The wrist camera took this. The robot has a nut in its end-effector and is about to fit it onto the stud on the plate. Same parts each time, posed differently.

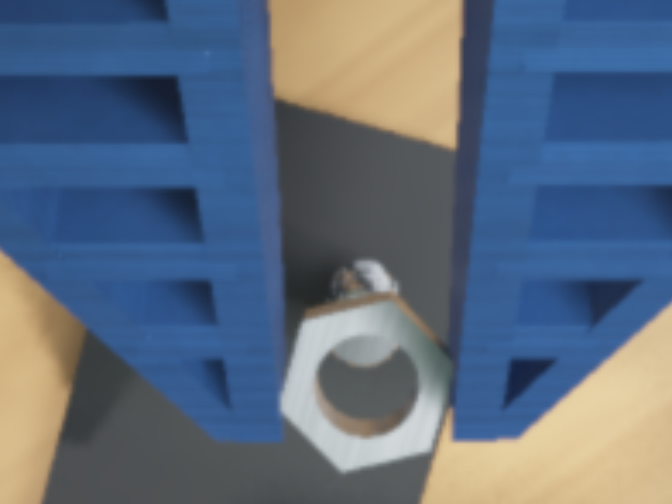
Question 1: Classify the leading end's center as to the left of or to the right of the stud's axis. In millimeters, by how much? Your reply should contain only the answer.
0.2 mm right
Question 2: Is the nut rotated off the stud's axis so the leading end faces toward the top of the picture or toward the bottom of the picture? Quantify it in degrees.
0°
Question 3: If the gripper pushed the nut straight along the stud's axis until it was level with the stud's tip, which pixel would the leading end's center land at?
[366, 329]
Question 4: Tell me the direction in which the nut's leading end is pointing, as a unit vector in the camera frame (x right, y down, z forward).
[0.01, -0.15, 0.99]

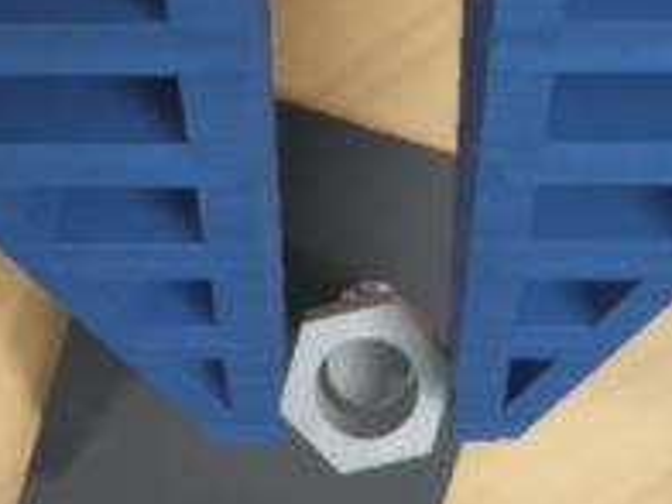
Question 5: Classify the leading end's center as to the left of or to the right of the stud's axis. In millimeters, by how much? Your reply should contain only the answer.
0.2 mm left
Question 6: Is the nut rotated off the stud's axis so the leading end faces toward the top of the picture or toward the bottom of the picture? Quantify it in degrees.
2° up
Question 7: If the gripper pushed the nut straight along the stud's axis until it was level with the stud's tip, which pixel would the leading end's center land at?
[367, 363]
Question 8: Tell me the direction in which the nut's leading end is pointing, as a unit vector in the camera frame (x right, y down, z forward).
[0.02, -0.18, 0.98]

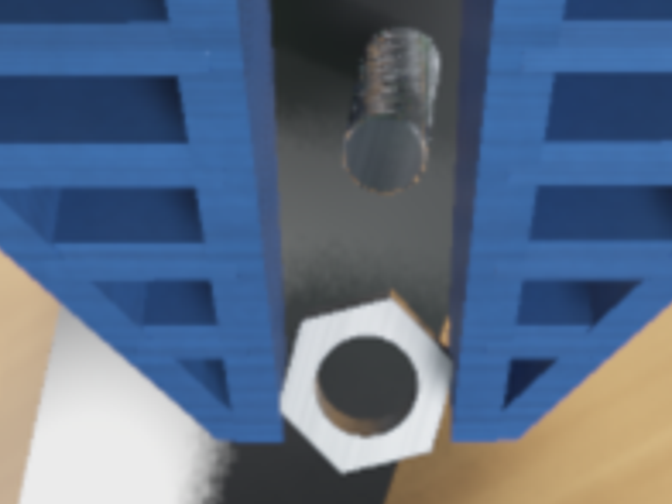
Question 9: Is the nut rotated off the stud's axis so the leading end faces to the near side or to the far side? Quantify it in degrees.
20° to the far side
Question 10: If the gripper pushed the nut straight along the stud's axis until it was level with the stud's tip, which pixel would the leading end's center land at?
[379, 285]
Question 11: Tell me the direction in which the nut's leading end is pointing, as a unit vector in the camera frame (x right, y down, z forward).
[0.01, -0.15, 0.99]

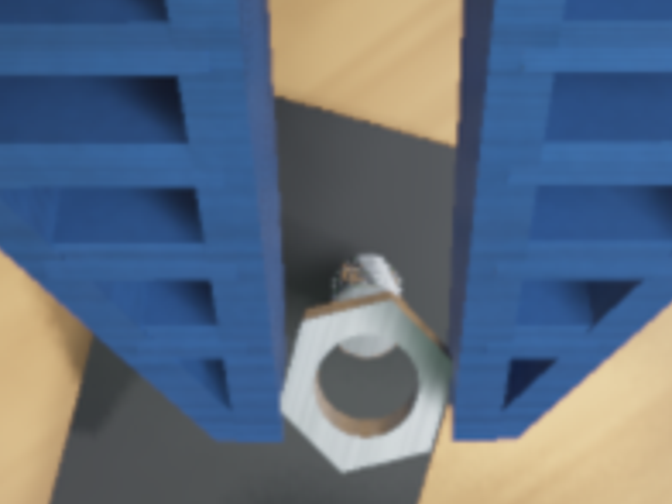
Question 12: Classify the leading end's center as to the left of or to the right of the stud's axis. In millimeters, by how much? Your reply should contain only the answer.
0.0 mm
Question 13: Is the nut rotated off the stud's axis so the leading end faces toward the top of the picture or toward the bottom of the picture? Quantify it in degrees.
0°
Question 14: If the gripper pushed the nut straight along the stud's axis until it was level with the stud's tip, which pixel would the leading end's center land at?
[366, 321]
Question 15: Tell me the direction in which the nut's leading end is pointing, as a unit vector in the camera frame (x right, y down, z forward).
[0.01, -0.15, 0.99]

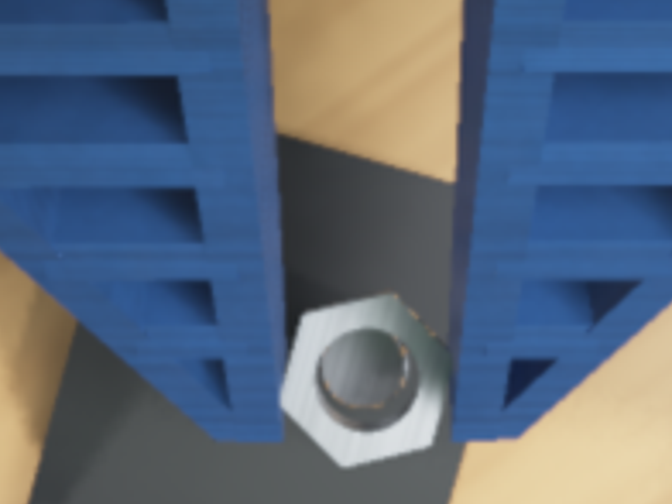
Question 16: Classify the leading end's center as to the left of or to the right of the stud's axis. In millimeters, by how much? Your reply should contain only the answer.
0.2 mm right
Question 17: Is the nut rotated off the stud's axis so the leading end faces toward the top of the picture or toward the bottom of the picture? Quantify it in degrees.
0°
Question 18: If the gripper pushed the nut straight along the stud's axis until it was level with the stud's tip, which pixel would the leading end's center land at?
[366, 366]
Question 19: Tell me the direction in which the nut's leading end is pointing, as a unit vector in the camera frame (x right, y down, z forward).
[0.01, -0.06, 1.00]

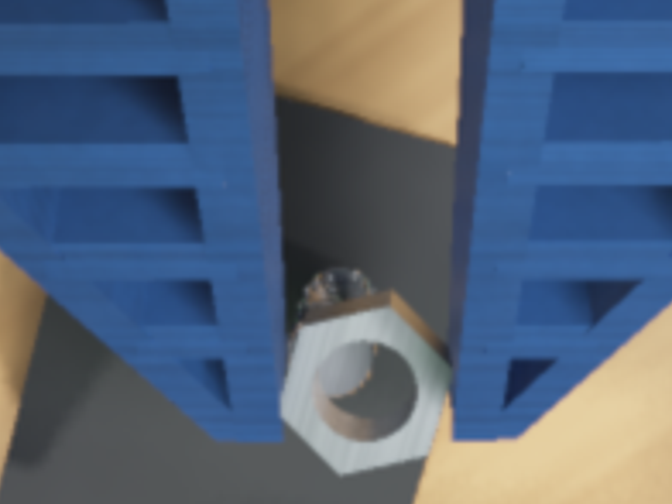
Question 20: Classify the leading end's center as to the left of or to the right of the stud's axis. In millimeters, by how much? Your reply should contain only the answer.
2.6 mm right
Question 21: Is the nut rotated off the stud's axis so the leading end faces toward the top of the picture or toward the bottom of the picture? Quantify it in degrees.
2° up
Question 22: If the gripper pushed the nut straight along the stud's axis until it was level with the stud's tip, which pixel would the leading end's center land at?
[369, 360]
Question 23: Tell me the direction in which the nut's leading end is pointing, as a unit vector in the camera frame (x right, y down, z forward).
[0.05, -0.22, 0.97]

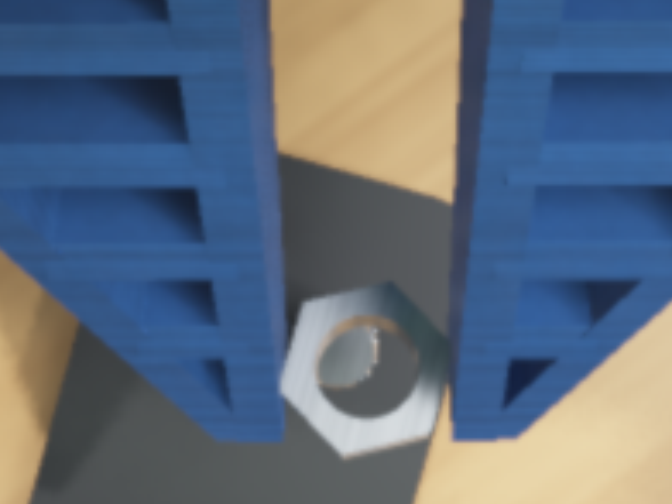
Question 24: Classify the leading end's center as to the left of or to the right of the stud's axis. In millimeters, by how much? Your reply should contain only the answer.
2.2 mm right
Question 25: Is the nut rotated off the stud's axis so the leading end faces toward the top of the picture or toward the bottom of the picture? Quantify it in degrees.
10° down
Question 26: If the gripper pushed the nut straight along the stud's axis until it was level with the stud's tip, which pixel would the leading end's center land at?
[366, 361]
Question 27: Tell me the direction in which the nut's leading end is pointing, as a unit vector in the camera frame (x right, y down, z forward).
[0.01, 0.15, 0.99]

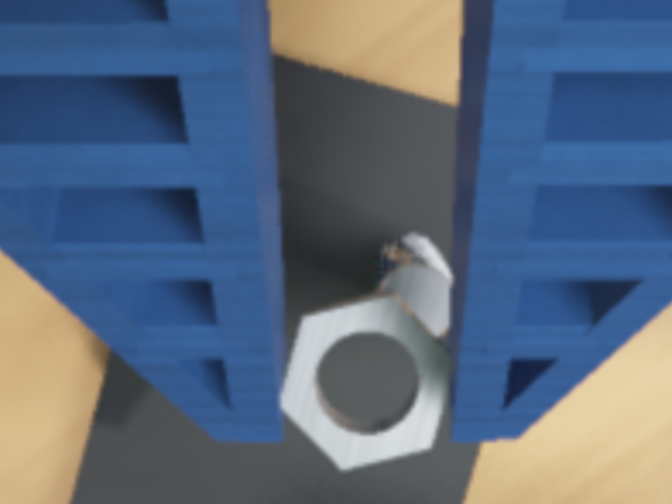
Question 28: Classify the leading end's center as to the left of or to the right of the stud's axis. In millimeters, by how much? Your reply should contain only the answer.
3.6 mm left
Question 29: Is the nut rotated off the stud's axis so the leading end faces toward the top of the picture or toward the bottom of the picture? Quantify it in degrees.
3° down
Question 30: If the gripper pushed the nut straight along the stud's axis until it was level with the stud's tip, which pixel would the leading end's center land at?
[366, 341]
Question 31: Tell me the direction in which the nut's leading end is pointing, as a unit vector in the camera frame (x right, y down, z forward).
[0.01, -0.10, 1.00]
